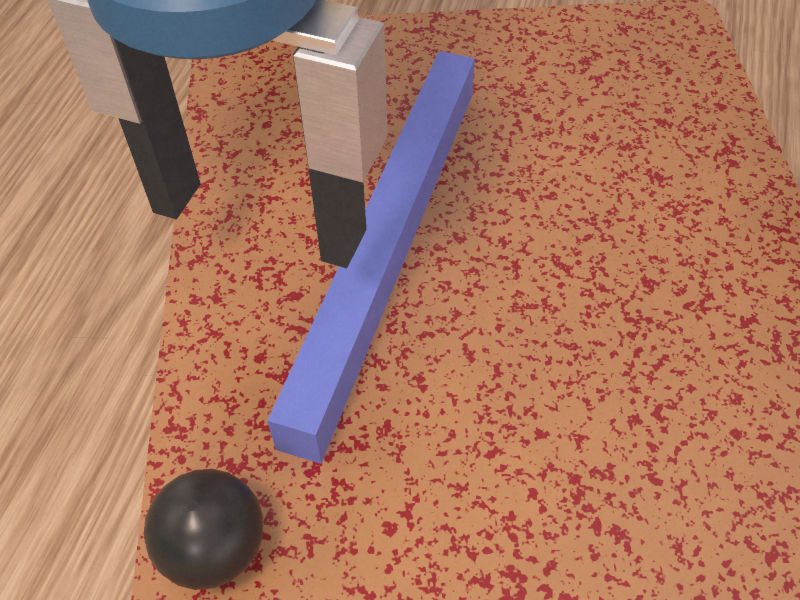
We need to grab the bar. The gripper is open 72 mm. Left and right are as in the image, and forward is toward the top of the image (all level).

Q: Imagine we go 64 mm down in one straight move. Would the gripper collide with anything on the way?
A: Yes
